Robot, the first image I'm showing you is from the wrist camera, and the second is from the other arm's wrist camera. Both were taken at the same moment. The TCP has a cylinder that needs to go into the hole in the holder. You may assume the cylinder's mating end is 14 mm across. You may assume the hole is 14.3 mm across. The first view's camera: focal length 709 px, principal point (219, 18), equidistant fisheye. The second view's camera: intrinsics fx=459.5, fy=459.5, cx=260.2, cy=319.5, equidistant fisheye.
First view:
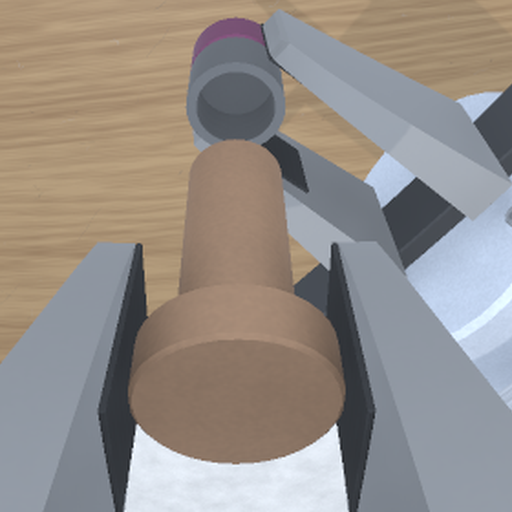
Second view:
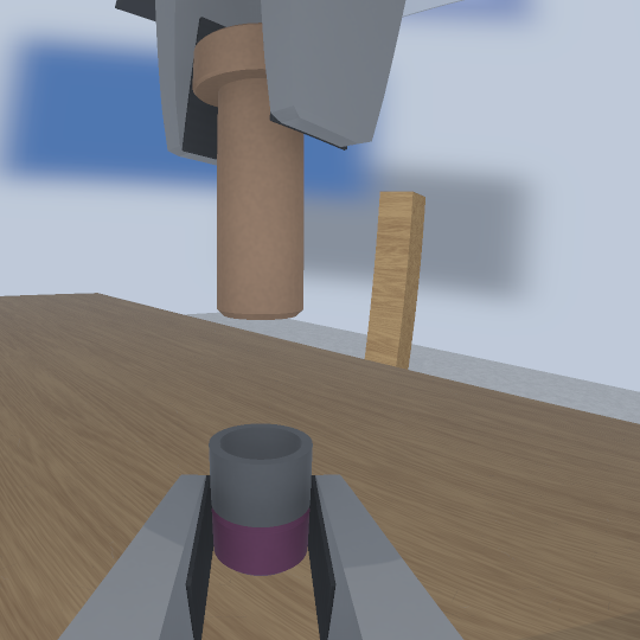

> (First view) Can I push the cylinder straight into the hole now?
Yes. It's lined up and straight, so slide it straight in.
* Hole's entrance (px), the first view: (235, 107)
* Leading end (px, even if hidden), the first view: (235, 175)
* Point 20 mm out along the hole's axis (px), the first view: (236, 167)
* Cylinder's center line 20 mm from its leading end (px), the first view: (236, 259)
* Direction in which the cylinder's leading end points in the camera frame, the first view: [0.02, -0.35, 0.94]
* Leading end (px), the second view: (260, 314)
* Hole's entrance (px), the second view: (260, 442)
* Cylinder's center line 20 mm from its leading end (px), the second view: (260, 191)
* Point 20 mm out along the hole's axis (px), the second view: (260, 328)
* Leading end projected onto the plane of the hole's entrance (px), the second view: (260, 441)
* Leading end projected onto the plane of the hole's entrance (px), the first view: (235, 108)
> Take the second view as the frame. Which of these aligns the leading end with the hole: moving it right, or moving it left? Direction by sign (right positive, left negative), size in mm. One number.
0
